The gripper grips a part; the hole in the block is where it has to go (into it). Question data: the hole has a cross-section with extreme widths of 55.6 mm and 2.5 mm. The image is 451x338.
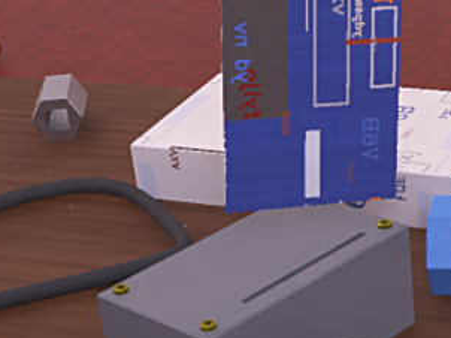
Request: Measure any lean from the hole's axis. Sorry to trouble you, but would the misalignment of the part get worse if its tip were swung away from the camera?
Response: No
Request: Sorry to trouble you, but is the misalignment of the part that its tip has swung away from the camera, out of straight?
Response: No
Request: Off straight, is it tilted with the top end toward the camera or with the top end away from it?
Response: Top away
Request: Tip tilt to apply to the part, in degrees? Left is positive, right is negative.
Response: -6°
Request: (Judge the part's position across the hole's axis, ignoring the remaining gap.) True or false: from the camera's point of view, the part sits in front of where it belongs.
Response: True
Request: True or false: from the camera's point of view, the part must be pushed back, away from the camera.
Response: True
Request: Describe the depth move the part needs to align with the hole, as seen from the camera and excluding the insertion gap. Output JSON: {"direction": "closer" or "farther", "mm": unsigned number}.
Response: {"direction": "farther", "mm": 4}
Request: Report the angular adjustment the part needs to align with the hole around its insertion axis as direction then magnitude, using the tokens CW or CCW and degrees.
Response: CCW 30
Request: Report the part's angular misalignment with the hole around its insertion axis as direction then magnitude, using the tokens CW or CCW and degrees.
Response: CW 30
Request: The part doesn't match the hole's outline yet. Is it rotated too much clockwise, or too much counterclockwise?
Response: It's rotated too much clockwise.
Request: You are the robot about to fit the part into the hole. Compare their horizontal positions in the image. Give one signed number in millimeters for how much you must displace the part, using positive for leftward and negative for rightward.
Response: +4 mm
